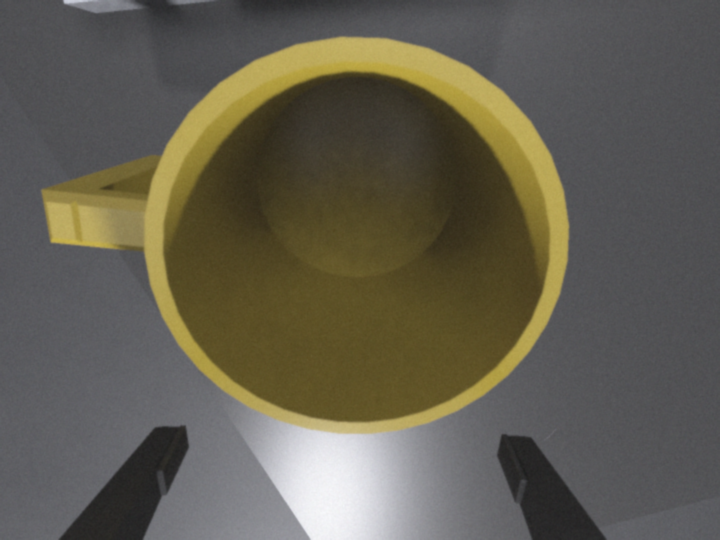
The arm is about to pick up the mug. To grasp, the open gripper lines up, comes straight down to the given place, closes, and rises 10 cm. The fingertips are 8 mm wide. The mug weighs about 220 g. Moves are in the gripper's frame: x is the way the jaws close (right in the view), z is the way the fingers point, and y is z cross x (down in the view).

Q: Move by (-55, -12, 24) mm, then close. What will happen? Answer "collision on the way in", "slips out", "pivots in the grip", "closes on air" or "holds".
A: collision on the way in
